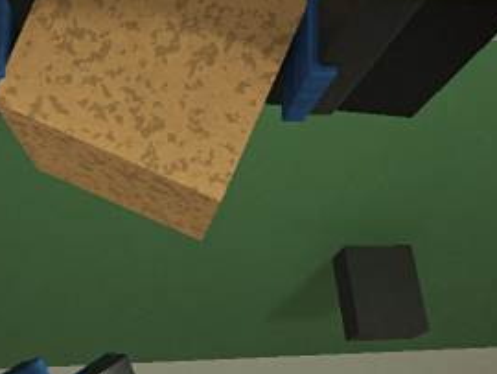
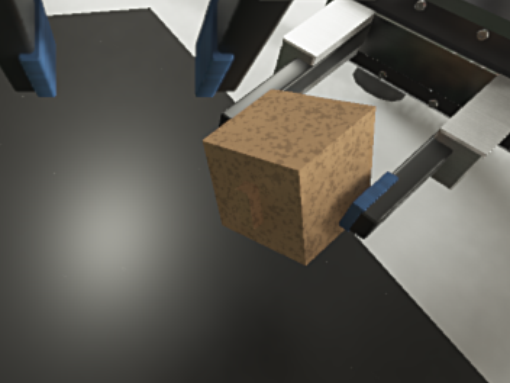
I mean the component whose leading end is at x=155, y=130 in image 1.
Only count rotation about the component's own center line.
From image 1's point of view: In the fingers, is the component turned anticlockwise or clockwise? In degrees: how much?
23.7° clockwise
